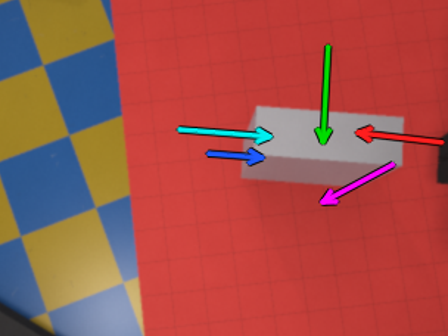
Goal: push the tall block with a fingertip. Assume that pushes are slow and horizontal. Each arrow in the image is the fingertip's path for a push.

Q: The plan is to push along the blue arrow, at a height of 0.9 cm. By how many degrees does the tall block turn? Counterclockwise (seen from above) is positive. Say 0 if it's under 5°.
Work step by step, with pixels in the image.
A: The push goes from (208, 153) to (261, 157).
In the image, it goes mostly right.
The center of mass is at (313, 151). Projected to the push's height, it's at (303, 160).
The push's line passes through the center of mass.
Pushing right, through the center of mass, slides it with almost no turn.
Answer: 0
